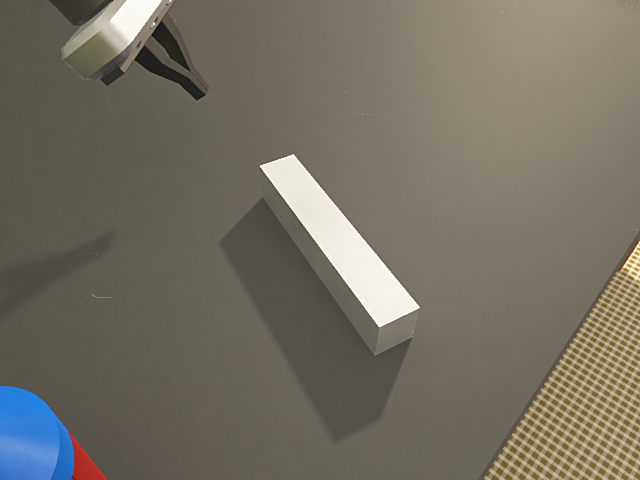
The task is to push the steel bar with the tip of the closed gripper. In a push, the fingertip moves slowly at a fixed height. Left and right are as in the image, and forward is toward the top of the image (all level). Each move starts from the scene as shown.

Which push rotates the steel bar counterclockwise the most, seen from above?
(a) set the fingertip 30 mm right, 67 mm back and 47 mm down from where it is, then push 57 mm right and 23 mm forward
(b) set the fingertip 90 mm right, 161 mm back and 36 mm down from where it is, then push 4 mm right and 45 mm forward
(b)

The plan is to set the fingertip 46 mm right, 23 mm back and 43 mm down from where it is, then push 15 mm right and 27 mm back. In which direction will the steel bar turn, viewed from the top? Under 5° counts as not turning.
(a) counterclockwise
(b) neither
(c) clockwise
b

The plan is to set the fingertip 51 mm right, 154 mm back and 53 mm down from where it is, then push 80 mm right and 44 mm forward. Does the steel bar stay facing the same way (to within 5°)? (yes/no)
no

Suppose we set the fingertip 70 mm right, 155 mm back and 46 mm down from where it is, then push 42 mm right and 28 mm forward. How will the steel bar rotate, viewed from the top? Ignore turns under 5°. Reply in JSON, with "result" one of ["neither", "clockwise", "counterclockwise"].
{"result": "counterclockwise"}

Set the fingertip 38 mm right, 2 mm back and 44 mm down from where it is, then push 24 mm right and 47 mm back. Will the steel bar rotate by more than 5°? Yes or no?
No

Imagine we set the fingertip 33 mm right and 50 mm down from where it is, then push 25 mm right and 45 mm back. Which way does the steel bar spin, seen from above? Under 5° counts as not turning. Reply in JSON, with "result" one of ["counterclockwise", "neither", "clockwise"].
{"result": "neither"}
